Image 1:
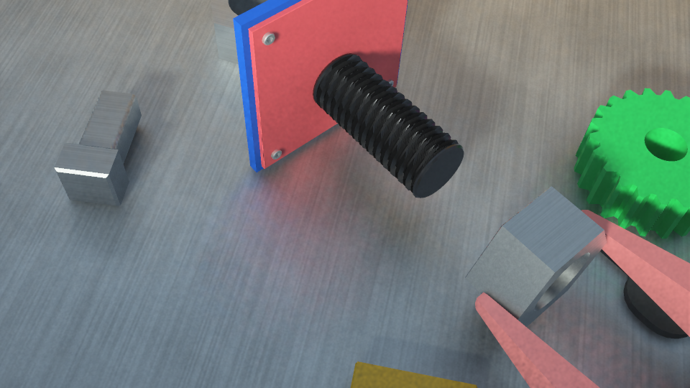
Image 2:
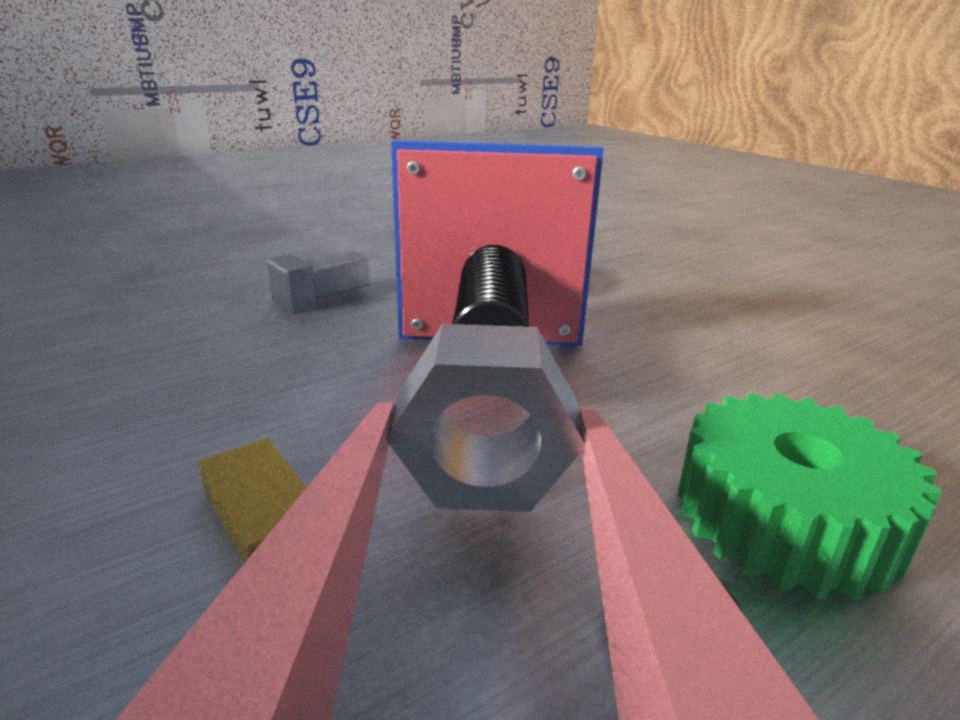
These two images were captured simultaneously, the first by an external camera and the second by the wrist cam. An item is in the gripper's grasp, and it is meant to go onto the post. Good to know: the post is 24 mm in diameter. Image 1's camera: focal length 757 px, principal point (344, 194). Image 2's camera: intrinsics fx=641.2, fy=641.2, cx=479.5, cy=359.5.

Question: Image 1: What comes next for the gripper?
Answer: It's lined up and straight, so slide it straight on.
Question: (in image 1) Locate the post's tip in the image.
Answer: (440, 173)
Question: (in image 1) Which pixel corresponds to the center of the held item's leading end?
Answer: (512, 238)
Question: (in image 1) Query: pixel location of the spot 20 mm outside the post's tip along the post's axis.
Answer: (483, 211)
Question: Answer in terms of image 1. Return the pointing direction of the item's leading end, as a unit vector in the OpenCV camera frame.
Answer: [-0.65, -0.64, 0.41]
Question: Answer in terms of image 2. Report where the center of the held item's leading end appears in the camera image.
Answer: (487, 395)
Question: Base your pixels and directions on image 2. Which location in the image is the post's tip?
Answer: (490, 338)
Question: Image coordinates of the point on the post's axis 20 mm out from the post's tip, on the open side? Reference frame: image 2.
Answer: (488, 370)
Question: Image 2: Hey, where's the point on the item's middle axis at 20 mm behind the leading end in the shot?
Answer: (485, 441)
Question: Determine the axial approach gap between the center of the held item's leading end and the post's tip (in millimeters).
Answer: 33 mm
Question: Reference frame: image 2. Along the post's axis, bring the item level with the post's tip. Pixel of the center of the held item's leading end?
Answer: (490, 338)
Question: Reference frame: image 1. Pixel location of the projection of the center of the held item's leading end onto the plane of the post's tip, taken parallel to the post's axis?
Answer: (440, 173)
